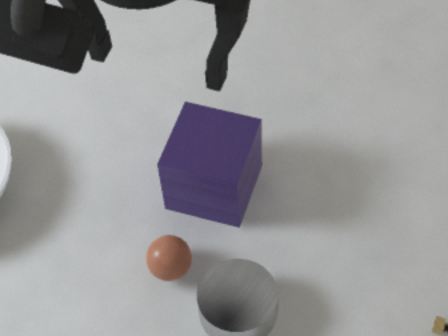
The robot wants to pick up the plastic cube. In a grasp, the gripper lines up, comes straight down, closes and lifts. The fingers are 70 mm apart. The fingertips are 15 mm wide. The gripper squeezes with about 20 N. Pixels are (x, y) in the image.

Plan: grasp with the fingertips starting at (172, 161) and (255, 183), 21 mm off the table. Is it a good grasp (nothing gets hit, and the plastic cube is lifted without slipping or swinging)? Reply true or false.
true
